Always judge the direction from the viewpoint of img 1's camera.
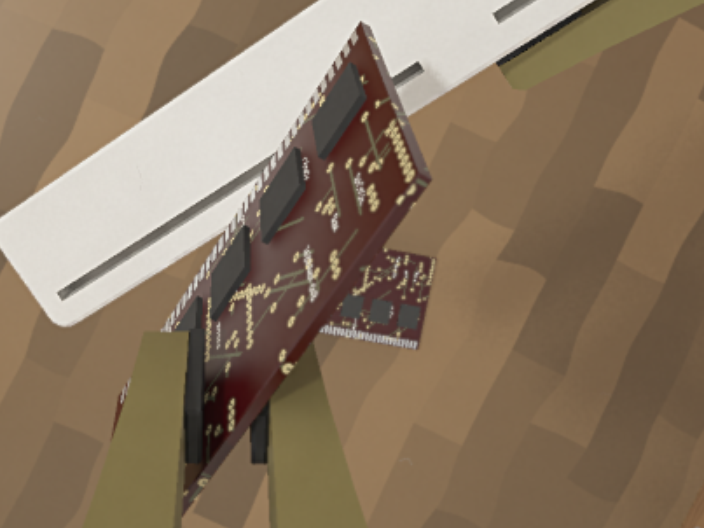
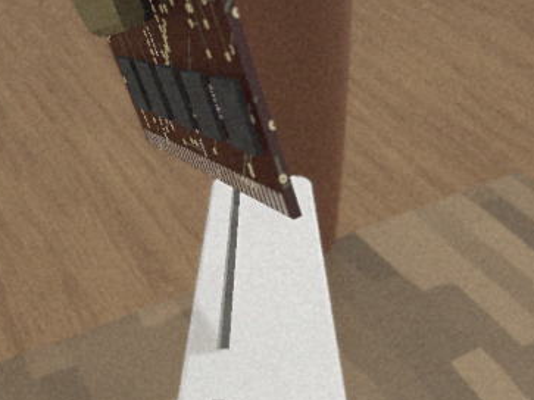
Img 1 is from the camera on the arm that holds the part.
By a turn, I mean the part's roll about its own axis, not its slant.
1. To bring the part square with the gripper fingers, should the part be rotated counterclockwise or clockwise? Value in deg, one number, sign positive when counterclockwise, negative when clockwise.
28
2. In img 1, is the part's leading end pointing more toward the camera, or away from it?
away
